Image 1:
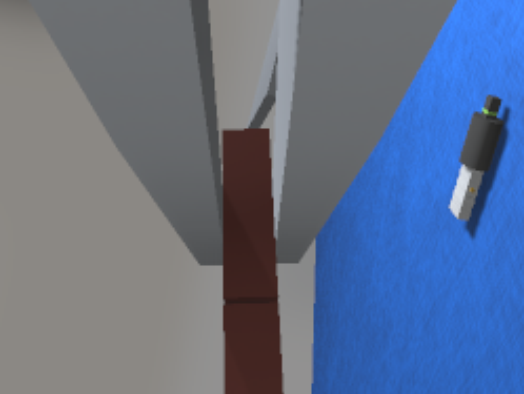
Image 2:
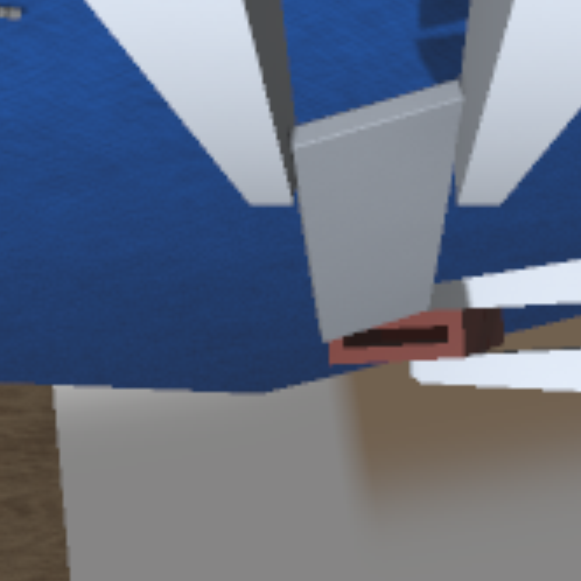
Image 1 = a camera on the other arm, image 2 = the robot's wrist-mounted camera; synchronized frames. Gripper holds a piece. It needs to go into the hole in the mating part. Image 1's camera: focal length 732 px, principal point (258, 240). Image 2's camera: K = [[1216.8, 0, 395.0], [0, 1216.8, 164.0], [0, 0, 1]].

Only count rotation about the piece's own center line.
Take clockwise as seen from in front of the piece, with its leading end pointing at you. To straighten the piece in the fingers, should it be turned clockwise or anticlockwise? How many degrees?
Anticlockwise, 18 deg
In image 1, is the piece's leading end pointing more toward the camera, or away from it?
Toward
